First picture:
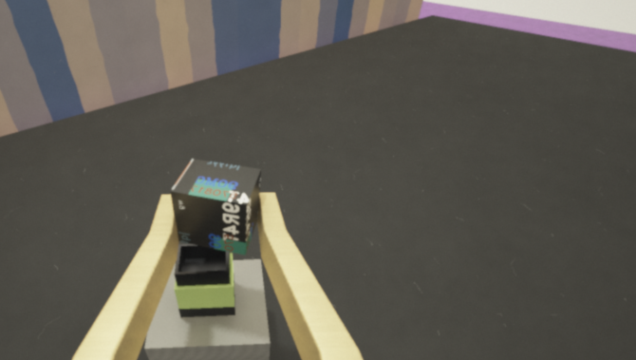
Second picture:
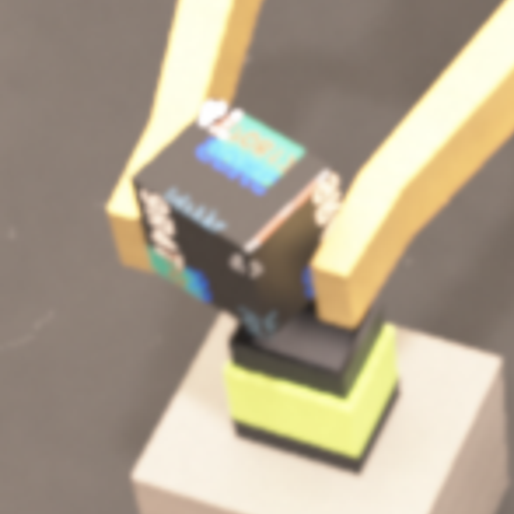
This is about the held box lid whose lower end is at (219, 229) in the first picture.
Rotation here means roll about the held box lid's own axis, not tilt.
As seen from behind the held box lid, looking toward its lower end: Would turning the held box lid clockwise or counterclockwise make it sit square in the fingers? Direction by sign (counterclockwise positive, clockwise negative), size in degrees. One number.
+17.1
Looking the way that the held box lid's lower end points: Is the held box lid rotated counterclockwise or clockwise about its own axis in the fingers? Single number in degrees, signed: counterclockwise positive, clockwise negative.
-17.1
